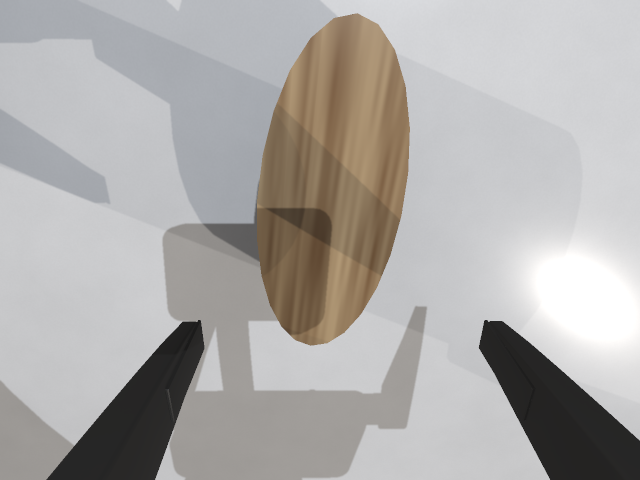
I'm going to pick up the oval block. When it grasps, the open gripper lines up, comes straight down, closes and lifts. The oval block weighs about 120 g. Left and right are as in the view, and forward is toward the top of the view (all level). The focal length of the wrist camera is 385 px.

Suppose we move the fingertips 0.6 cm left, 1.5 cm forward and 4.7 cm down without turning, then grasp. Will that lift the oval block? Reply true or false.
true

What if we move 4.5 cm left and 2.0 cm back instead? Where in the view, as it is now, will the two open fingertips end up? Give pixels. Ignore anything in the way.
(88, 380) and (353, 379)

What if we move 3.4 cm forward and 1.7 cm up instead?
(171, 271) and (525, 272)

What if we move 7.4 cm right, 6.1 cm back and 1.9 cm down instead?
(390, 416) and (602, 415)

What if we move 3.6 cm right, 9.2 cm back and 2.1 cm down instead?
(308, 460) and (506, 459)

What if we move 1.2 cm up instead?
(193, 357) and (495, 356)

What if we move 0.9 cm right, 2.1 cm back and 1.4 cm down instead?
(240, 354) and (481, 354)

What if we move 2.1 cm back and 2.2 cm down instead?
(222, 343) and (453, 343)

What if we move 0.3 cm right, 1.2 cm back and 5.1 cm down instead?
(240, 290) and (442, 290)
